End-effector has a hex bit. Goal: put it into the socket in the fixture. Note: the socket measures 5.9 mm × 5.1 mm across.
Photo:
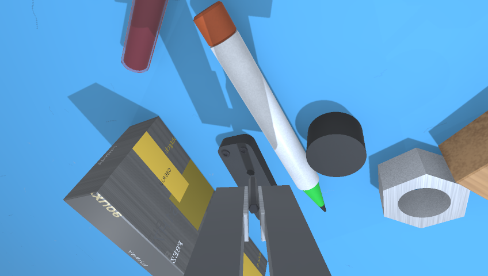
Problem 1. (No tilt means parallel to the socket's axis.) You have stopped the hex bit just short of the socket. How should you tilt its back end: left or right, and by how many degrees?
Left, 5°

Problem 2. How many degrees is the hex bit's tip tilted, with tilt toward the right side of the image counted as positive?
-5°

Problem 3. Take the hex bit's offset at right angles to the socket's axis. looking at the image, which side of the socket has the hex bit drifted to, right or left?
right

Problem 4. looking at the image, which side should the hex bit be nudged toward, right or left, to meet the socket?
left

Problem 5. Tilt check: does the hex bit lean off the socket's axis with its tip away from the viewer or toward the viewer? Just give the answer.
Away

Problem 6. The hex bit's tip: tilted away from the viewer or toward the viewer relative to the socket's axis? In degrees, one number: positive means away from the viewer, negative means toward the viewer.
33

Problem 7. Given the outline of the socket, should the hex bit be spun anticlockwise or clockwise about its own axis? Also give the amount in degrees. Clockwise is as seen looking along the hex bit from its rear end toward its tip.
Unclear from this view: probably between 13° anticlockwise and 56° anticlockwise. A closer look or another angle would help.

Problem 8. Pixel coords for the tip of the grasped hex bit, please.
[252, 179]

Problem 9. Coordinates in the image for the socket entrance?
[250, 172]

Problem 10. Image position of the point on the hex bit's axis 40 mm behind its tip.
[253, 203]

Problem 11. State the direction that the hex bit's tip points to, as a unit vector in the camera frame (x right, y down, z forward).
[0.02, -0.14, 0.99]

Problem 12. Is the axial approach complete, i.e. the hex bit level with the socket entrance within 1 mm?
No

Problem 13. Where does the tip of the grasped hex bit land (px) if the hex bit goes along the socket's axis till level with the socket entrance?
[254, 172]
